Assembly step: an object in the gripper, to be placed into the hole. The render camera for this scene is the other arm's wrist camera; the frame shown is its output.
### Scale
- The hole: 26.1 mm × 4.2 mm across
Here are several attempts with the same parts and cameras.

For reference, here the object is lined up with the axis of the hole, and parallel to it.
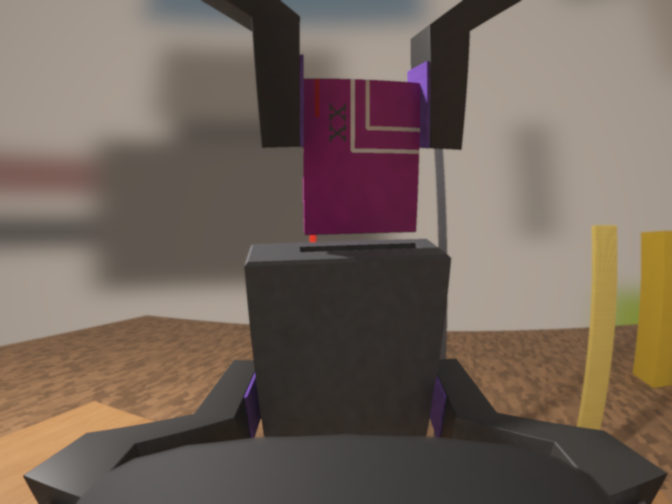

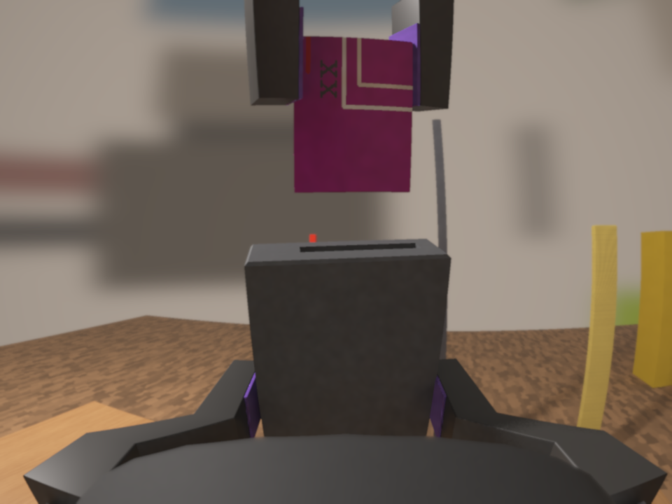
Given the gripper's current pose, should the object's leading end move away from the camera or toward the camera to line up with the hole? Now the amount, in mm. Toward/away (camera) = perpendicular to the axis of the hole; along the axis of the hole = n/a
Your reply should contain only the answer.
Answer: away, 0.6 mm

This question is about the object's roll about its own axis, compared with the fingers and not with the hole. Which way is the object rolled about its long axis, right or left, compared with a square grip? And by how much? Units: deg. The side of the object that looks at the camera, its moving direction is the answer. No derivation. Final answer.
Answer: left, 13°

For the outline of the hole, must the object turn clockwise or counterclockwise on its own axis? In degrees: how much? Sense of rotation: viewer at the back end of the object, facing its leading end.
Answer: counterclockwise, 1°

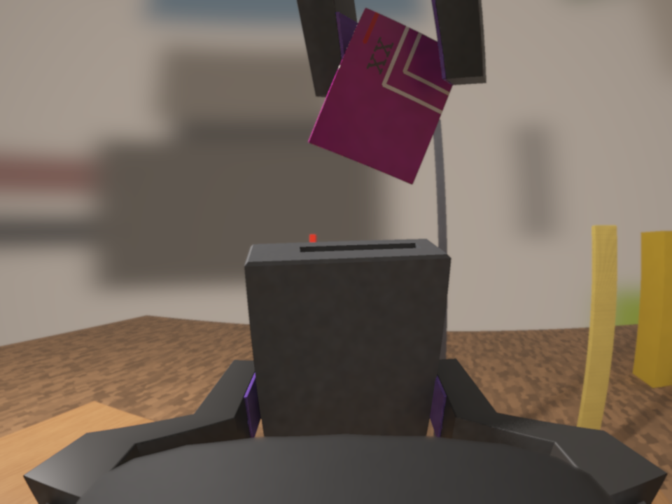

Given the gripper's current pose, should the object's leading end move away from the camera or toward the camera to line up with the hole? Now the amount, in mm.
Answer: toward, 2.2 mm

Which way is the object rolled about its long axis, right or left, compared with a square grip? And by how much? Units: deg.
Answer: right, 35°

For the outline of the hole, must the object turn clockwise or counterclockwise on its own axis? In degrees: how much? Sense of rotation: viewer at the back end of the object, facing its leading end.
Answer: 0°

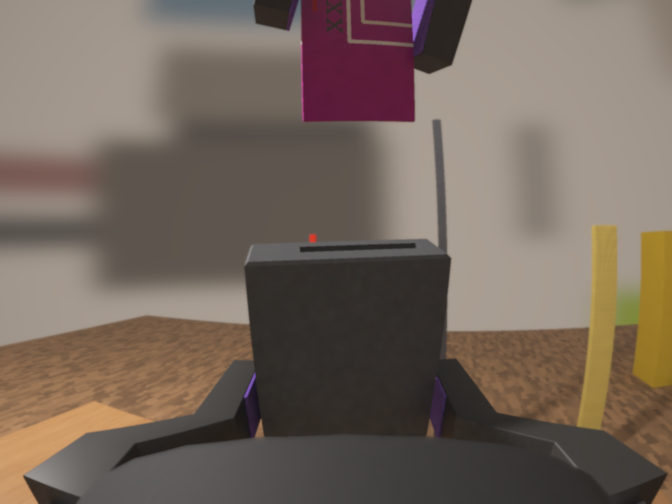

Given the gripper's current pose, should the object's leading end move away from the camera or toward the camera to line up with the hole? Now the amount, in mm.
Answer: toward, 3.1 mm

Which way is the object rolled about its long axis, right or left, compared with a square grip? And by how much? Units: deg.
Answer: 0°

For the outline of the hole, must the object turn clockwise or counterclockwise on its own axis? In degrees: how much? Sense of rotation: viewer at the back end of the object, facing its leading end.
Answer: clockwise, 2°

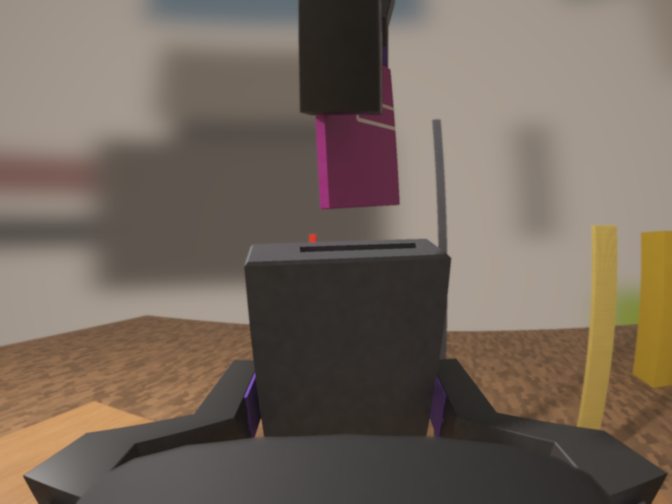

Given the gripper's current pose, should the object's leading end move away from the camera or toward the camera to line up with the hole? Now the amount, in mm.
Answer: away, 3.5 mm

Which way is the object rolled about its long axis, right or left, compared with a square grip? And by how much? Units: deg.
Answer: left, 30°

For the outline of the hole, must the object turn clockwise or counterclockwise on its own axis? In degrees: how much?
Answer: clockwise, 43°

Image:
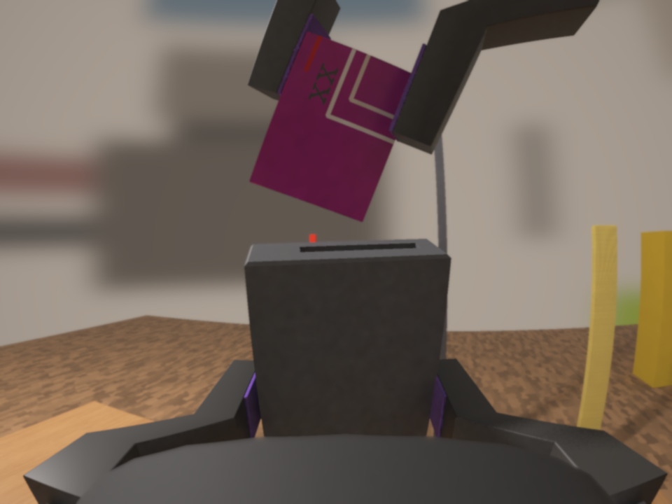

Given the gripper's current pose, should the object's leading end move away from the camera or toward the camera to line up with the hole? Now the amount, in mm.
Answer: away, 3.4 mm

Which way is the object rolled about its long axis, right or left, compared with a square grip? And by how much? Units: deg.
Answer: right, 22°

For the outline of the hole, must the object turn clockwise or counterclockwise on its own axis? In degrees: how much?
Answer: counterclockwise, 2°
